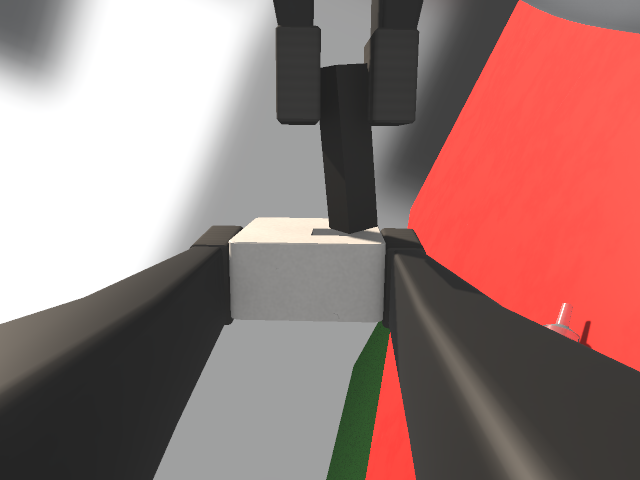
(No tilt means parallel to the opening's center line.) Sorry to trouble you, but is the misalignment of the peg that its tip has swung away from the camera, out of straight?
Yes
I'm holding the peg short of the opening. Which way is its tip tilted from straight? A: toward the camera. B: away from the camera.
B
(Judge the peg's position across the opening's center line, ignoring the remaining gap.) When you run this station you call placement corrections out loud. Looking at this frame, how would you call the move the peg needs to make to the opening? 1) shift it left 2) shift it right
1
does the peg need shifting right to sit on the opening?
no
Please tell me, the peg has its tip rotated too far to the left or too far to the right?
Too far to the right.
